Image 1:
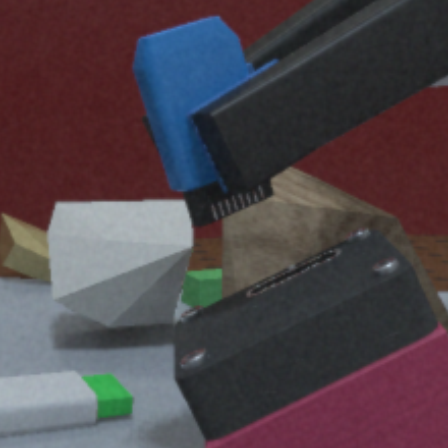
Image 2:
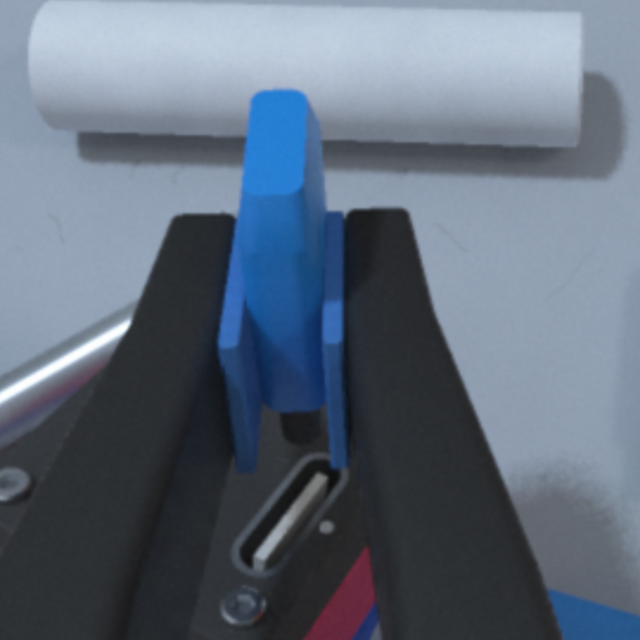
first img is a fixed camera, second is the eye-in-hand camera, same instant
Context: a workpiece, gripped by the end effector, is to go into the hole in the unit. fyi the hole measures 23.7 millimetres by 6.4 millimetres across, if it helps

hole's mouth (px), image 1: (294, 272)
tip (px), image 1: (234, 210)
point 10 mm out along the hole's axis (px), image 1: (277, 237)
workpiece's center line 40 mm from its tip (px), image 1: (185, 50)
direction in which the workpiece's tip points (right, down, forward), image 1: [0.24, 0.94, 0.25]
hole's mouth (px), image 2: (292, 511)
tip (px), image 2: (304, 381)
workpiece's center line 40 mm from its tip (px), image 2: (279, 174)
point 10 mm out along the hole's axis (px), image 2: (296, 469)
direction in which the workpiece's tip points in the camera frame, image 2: [-0.04, 0.71, 0.71]
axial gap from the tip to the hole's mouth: 21 mm
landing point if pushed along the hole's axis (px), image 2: (295, 474)
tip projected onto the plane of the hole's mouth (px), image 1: (271, 286)
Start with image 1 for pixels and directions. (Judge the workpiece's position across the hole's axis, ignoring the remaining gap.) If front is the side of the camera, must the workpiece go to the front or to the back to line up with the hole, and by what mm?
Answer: To the back, 3 mm.
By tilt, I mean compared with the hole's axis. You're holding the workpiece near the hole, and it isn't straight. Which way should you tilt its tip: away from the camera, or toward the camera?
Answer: toward
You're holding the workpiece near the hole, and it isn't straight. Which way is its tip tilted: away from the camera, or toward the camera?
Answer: away
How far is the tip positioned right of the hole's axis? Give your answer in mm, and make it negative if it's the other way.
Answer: -7
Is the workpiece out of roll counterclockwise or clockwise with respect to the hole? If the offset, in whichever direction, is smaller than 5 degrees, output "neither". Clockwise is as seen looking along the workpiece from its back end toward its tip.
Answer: counterclockwise
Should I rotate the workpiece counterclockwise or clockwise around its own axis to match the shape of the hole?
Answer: clockwise
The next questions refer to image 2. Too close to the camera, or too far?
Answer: Too far.
